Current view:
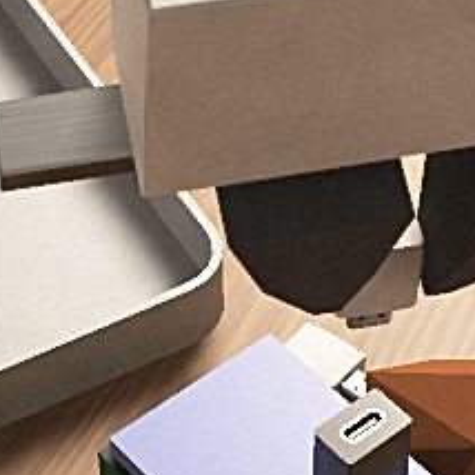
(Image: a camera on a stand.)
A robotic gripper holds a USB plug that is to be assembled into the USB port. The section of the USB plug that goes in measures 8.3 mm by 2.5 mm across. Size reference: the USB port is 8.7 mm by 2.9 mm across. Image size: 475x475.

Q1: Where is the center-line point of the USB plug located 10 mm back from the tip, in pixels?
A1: (372, 288)
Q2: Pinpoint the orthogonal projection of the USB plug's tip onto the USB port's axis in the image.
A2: (367, 322)
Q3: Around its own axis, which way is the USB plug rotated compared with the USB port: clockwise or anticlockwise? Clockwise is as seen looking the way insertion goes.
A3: Clockwise
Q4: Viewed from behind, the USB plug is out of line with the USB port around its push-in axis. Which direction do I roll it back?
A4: Counterclockwise
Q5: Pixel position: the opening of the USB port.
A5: (362, 425)
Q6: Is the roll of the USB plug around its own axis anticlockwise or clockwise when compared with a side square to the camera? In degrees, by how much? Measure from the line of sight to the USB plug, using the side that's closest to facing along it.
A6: 20.5 deg anticlockwise
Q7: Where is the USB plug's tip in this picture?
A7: (368, 322)
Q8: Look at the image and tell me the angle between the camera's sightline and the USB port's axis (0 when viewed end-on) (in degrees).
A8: 38.6
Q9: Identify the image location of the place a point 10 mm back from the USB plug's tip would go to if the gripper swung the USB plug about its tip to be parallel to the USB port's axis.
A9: (370, 284)
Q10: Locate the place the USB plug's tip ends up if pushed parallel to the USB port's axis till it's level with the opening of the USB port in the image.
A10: (363, 425)
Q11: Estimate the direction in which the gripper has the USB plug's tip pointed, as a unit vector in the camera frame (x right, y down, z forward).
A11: [-0.02, 0.67, 0.74]
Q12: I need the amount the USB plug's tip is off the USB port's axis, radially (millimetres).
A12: 0.2
